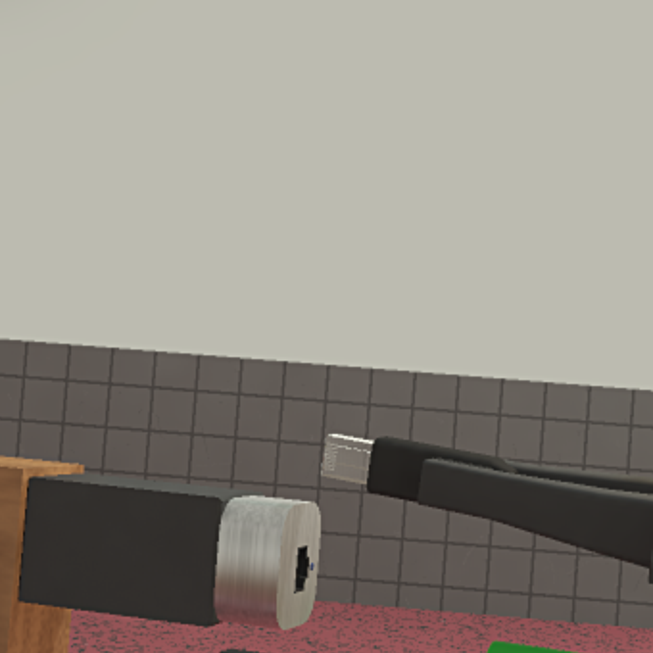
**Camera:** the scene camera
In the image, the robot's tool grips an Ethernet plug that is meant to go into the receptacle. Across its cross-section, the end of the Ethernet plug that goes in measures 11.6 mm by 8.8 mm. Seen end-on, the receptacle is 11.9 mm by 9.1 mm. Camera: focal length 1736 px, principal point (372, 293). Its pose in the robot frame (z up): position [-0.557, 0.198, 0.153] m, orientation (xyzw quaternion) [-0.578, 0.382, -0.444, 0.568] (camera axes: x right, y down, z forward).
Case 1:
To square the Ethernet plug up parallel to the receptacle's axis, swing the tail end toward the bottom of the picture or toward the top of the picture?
up
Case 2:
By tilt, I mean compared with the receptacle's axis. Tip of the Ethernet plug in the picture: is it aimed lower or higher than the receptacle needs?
higher
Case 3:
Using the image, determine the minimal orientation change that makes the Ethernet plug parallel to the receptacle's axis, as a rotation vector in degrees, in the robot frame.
[-5, 0, 1]
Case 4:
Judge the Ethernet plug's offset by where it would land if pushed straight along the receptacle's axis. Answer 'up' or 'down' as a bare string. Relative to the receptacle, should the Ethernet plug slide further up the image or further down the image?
down
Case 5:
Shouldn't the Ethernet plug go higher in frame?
No
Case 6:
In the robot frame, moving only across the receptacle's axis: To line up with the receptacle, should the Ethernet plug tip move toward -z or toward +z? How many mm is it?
33 mm -z
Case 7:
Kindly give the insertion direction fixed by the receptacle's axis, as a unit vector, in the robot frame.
[0.00, 1.00, 0.00]
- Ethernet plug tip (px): (327, 454)
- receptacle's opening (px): (300, 569)
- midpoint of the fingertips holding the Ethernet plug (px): (441, 477)
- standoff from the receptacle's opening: 6 mm
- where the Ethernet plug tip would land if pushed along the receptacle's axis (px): (308, 452)
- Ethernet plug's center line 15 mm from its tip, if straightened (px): (377, 459)
